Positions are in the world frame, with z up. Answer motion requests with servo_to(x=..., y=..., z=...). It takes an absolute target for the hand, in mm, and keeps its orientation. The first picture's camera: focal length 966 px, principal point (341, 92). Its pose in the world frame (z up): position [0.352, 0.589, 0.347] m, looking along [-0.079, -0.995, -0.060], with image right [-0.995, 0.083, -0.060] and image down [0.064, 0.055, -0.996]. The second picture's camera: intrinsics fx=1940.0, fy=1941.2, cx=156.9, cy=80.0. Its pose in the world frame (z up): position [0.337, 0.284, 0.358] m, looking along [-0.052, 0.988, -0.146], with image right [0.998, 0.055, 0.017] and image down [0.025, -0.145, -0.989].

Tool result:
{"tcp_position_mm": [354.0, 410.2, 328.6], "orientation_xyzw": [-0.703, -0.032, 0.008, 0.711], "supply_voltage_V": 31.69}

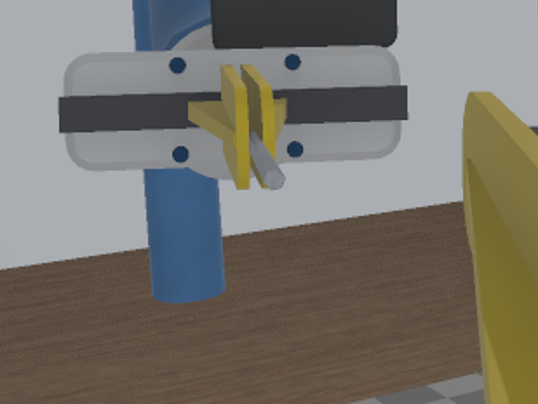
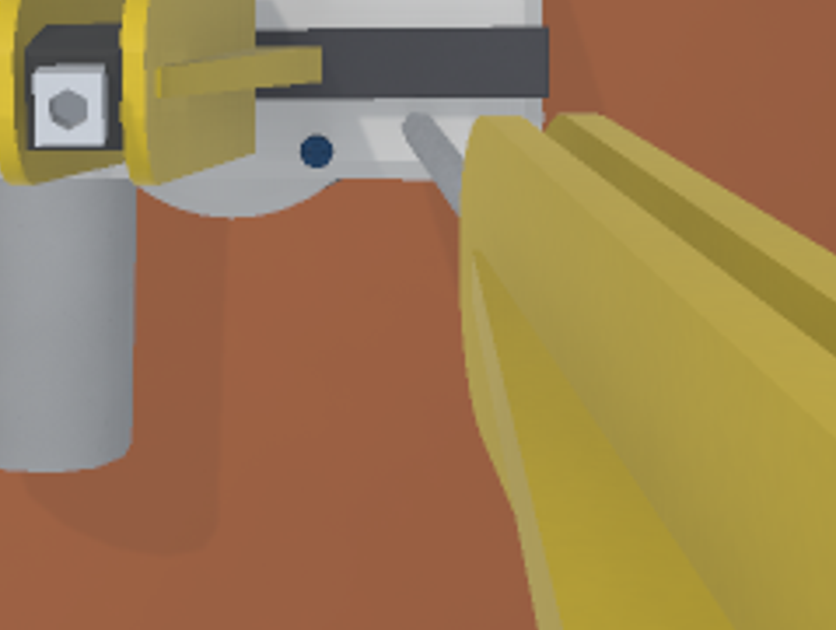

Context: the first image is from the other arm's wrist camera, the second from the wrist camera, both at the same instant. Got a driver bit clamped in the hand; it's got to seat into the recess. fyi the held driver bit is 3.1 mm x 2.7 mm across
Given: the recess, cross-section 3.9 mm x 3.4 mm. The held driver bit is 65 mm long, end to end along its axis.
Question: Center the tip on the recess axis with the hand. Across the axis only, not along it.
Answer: servo_to(x=322.4, y=410.2, z=329.3)
